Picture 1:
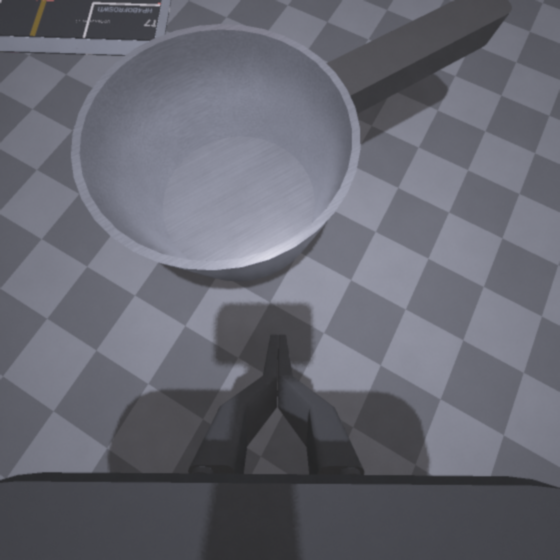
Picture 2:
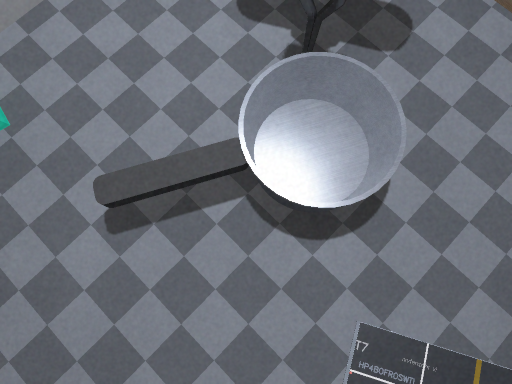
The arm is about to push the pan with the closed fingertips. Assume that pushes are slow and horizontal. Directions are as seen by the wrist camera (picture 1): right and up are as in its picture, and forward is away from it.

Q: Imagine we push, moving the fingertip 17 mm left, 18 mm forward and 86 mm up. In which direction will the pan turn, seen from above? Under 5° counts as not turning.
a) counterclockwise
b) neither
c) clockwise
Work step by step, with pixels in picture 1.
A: The push goes from (278, 349) to (250, 204).
In picture 1, it goes mostly up.
The center of mass is at (245, 176). Projected to the push's height, it's at (247, 189).
The push's line passes through the center of mass.
Pushing up, through the center of mass, slides it with almost no turn.
Answer: b

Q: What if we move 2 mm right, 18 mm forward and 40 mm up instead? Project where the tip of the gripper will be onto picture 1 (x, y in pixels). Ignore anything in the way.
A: (281, 277)

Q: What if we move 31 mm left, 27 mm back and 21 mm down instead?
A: (206, 417)

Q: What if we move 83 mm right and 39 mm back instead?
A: (495, 381)

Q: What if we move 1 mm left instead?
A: (276, 349)

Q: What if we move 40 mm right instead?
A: (349, 349)

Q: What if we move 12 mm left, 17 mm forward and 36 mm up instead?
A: (259, 283)
